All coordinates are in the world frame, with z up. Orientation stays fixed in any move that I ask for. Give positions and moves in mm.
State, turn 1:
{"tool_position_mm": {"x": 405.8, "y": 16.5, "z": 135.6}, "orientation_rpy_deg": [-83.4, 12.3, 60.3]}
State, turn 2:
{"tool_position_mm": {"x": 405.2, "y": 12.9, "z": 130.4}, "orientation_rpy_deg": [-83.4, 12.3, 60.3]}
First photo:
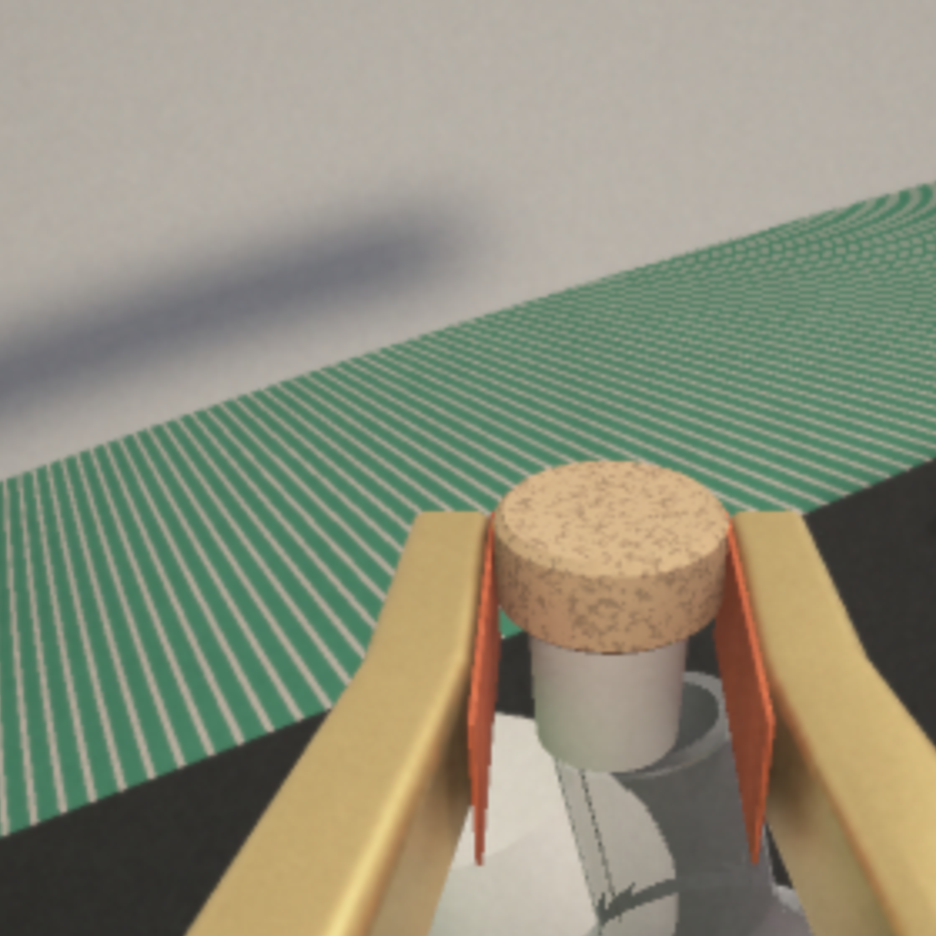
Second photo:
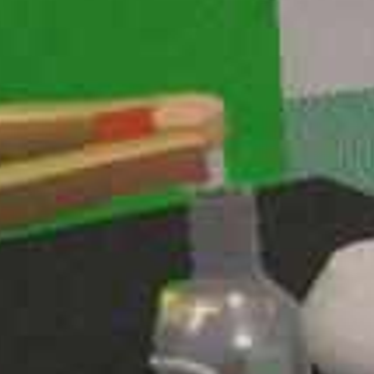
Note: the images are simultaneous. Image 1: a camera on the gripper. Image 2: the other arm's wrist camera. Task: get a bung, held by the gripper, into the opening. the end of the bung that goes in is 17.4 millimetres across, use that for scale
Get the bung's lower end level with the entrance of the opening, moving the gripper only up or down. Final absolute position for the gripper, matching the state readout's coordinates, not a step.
{"x": 405.2, "y": 12.9, "z": 127.2}
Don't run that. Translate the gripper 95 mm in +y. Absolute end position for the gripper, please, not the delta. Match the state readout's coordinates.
{"x": 405.2, "y": 107.9, "z": 130.4}
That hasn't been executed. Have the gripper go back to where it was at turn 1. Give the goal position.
{"x": 405.8, "y": 16.5, "z": 135.6}
